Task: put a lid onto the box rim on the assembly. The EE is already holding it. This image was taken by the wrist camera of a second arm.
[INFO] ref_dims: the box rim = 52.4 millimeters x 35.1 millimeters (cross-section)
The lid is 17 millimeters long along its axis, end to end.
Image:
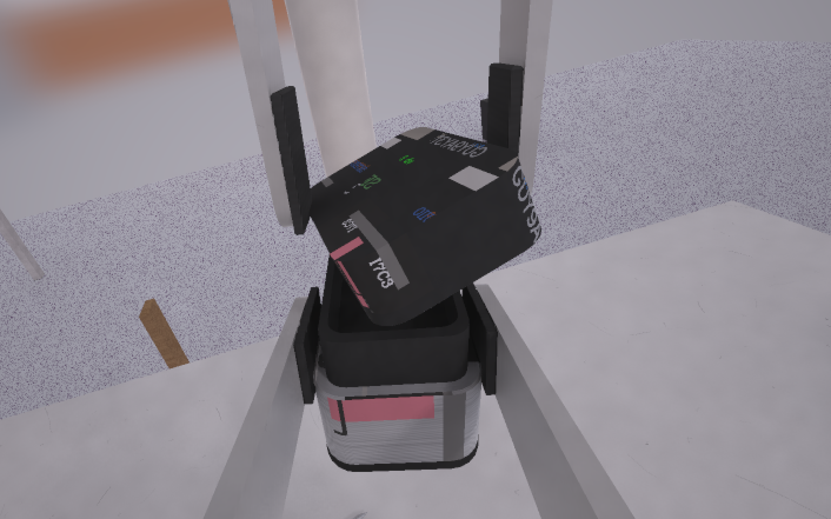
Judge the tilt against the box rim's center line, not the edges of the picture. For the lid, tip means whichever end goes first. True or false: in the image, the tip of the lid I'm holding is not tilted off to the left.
True
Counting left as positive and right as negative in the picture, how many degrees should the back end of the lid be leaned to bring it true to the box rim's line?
-21°
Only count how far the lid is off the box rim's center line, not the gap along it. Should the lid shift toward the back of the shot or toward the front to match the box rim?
Toward the back
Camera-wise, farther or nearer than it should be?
Nearer
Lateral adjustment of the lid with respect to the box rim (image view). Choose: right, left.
Left
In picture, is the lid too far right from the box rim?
Yes
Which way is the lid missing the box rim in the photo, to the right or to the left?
It's missing it to the right.
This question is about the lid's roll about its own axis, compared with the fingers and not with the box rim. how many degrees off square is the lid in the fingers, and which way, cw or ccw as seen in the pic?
17° ccw
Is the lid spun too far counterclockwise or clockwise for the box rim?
Counterclockwise
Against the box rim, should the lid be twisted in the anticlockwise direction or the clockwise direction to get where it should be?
clockwise
